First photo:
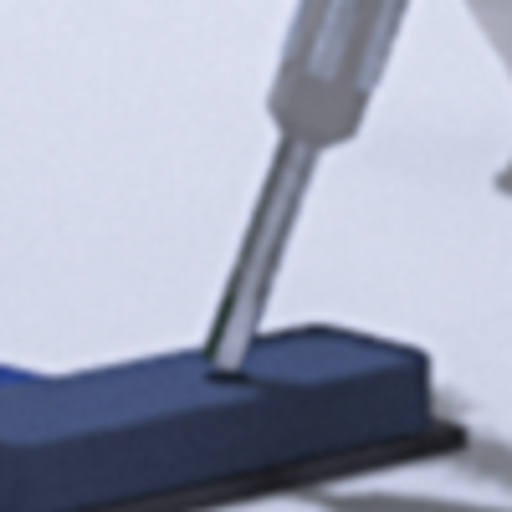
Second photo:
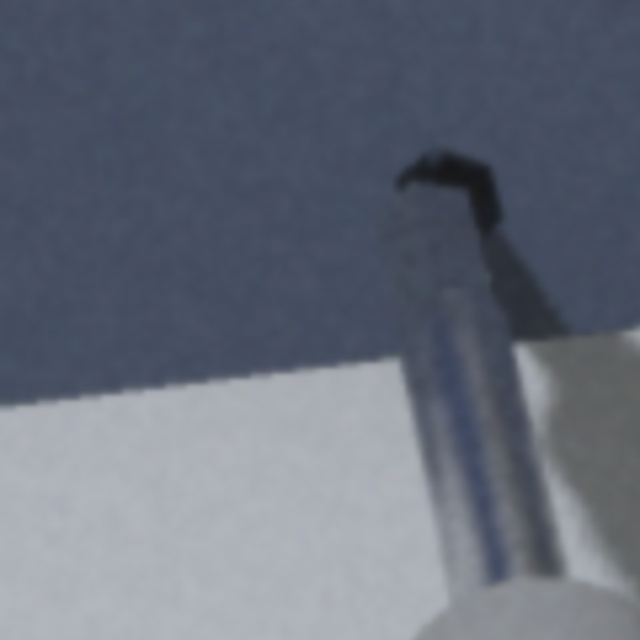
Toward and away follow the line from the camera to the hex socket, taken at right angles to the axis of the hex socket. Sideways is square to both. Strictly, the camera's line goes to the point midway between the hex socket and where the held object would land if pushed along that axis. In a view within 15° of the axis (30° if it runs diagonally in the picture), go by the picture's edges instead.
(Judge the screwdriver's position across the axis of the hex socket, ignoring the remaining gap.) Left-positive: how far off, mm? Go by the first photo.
1 mm
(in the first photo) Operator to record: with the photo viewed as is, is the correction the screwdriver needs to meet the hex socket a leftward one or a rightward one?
Rightward
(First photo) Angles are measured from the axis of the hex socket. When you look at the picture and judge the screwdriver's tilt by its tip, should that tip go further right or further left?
The tip should go further right.
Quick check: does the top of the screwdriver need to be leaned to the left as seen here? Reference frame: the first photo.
Yes.
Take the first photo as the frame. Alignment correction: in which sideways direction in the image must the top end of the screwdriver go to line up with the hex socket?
Left
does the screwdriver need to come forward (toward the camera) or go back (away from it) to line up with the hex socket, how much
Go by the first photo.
back, 1 mm
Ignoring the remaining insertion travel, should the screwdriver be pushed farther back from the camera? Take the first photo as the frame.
Yes.
